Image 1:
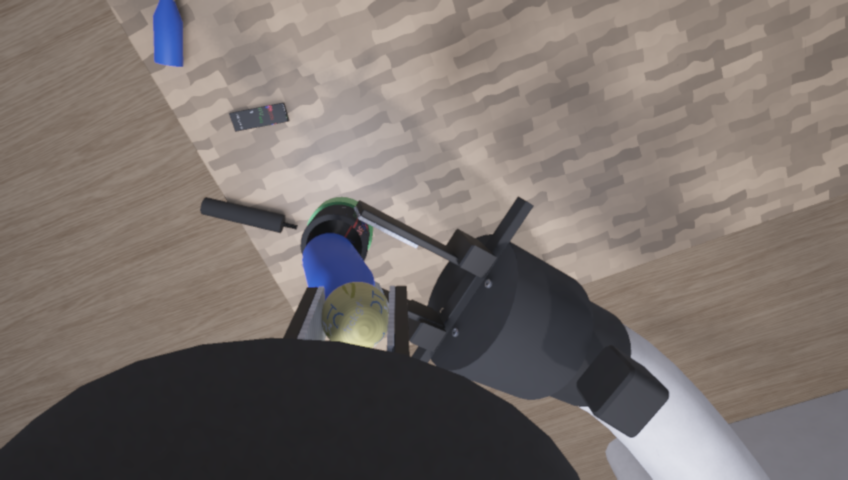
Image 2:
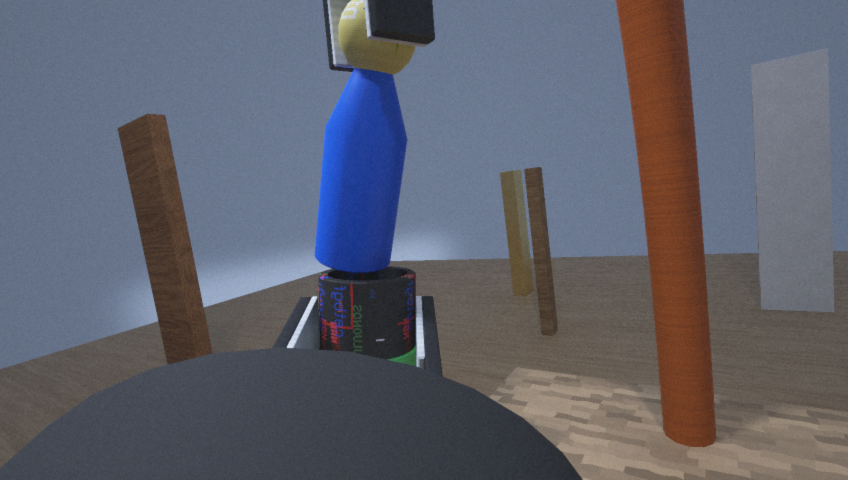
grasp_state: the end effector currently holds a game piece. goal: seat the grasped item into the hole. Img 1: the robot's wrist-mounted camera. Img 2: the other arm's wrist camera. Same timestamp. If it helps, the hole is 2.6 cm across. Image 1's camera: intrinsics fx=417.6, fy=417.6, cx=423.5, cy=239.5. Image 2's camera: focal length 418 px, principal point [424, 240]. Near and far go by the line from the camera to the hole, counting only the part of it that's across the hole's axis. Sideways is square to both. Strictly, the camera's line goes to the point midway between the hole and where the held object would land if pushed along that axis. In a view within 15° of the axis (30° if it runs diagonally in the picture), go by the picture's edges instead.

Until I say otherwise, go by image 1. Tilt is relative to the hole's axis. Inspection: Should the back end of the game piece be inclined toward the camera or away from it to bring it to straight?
The back end should be inclined 7° away from the camera.
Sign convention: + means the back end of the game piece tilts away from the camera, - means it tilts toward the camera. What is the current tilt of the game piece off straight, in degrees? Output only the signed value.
-7
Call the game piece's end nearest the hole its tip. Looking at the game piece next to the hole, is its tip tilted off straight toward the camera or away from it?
Its tip is tilted off away from the camera.
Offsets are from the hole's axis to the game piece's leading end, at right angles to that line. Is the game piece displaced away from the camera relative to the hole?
Yes
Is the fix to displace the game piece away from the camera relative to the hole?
No
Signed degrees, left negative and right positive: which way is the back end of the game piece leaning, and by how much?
+13°
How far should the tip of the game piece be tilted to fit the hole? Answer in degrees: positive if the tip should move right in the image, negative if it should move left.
+13°
